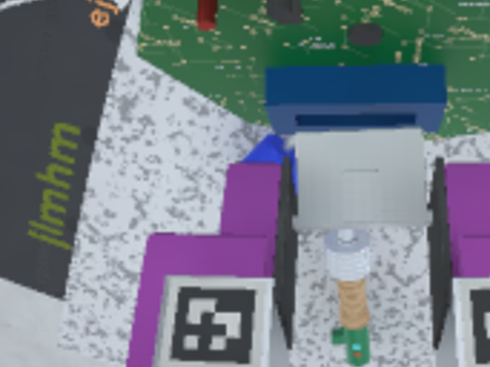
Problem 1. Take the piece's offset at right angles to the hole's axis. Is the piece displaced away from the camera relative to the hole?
No
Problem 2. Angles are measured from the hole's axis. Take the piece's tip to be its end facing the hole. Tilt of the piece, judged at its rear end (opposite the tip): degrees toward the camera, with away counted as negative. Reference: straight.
-4°
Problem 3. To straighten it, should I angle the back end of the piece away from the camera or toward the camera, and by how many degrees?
Toward the camera, 4 degrees
